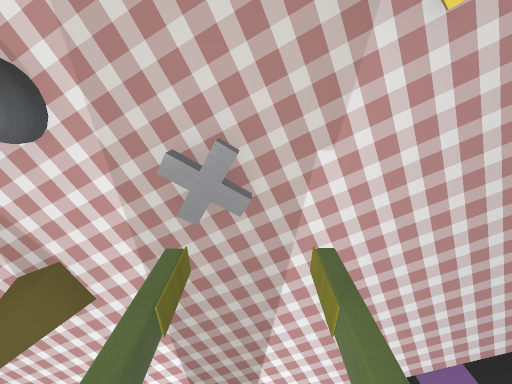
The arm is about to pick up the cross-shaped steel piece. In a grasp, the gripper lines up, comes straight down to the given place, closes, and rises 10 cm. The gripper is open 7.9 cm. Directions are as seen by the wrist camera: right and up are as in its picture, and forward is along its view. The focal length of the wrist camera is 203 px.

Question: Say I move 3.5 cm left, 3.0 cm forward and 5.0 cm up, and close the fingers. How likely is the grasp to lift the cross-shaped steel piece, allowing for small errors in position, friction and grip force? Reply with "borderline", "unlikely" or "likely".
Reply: likely
